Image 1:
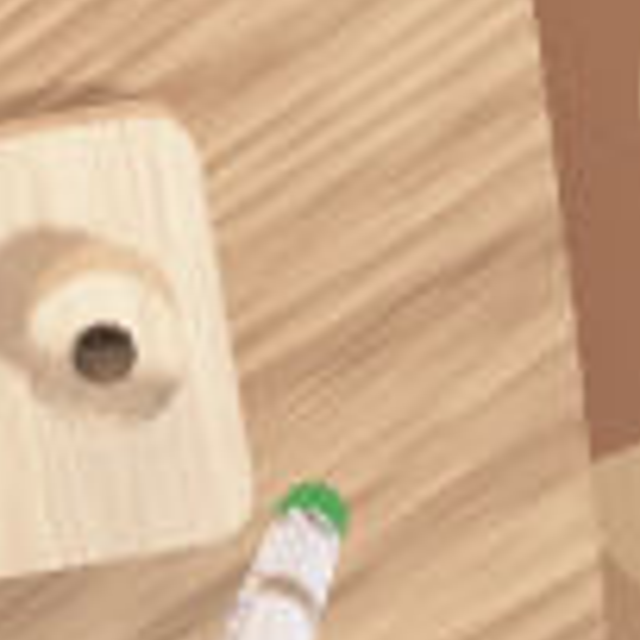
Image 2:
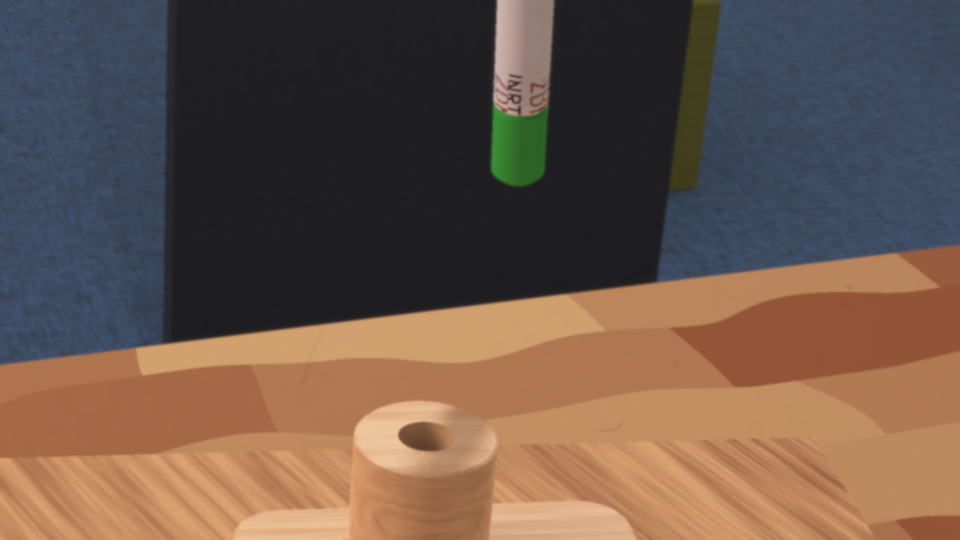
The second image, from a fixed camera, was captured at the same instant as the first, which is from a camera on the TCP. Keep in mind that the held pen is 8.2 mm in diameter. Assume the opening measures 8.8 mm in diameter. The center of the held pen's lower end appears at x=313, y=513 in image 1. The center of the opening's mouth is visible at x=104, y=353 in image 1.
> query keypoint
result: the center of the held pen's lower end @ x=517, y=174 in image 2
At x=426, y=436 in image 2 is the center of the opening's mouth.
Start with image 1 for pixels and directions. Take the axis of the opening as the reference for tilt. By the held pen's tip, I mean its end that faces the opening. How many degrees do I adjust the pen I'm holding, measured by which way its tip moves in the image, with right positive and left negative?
-12°

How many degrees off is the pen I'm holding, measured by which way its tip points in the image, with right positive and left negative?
12°

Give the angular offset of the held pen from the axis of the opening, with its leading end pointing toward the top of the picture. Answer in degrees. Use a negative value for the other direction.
-3

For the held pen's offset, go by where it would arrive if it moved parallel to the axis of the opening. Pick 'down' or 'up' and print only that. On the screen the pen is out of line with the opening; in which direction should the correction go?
up

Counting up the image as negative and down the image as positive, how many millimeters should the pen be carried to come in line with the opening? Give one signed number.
-11 mm

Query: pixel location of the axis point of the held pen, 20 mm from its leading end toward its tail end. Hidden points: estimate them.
x=296, y=560

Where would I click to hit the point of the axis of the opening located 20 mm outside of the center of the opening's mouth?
x=105, y=390

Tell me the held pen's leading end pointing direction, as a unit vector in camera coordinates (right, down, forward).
[0.21, -0.18, 0.96]

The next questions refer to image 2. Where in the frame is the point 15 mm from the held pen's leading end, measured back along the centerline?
x=521, y=93

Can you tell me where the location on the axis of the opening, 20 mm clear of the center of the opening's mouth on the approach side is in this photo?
x=435, y=320

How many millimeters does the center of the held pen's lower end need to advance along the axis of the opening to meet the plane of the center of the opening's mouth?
34 mm

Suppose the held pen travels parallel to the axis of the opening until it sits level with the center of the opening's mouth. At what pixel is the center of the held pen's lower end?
x=499, y=363

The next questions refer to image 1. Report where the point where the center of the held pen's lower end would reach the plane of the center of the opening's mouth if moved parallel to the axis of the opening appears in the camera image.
x=285, y=436
